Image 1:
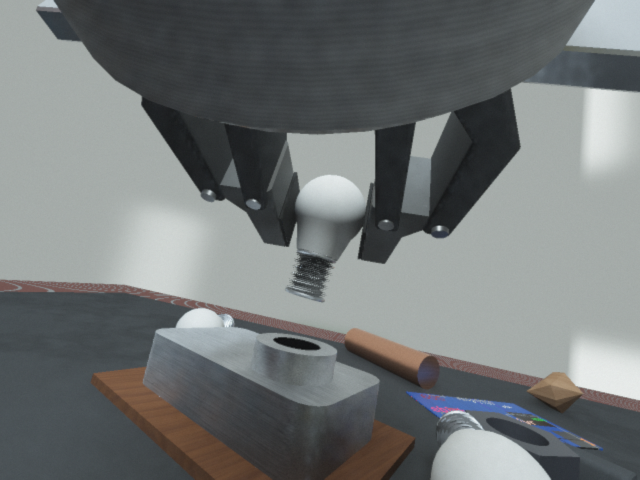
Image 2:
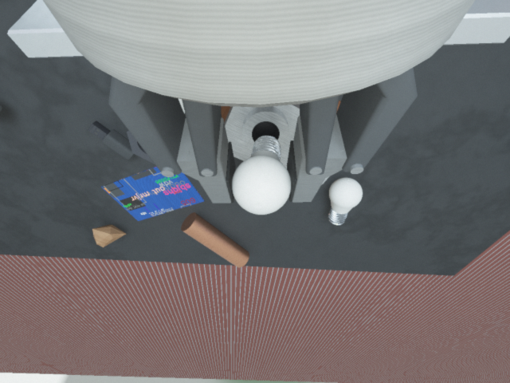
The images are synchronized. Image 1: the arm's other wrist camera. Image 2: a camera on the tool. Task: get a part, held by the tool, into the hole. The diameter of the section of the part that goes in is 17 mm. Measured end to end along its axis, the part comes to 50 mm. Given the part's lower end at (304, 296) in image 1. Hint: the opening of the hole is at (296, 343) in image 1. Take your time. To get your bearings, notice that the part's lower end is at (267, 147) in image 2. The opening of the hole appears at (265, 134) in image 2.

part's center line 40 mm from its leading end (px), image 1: (333, 200)
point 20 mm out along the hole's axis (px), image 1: (306, 291)
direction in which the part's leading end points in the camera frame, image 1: [-0.29, 0.95, -0.13]
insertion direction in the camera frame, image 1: [-0.18, 0.97, -0.15]
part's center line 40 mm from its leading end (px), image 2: (260, 191)
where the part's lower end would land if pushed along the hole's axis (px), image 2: (266, 133)
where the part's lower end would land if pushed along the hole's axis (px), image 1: (295, 343)
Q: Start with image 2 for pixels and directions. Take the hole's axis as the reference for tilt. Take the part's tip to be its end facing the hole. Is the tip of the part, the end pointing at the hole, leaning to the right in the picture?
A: Yes
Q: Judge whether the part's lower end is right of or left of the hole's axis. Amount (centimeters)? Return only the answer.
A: right, 0.05 cm
